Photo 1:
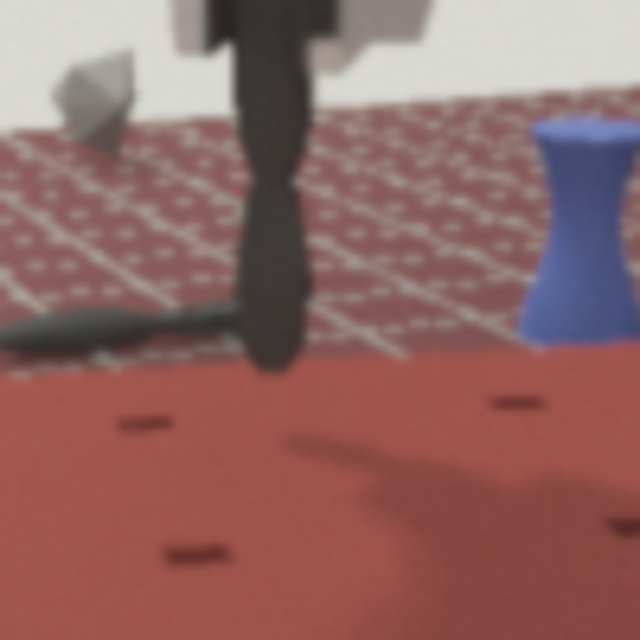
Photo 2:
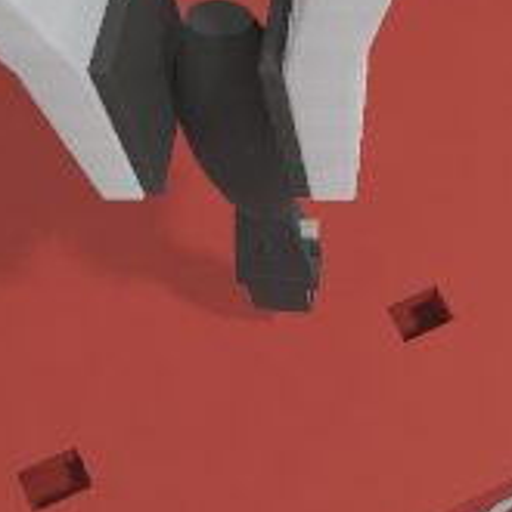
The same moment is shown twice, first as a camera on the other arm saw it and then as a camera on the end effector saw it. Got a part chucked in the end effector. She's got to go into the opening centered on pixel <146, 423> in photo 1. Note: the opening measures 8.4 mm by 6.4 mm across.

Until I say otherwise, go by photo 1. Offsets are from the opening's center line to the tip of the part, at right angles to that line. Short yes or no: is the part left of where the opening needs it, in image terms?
No
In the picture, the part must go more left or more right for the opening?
More left
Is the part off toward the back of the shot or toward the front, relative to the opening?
Toward the front
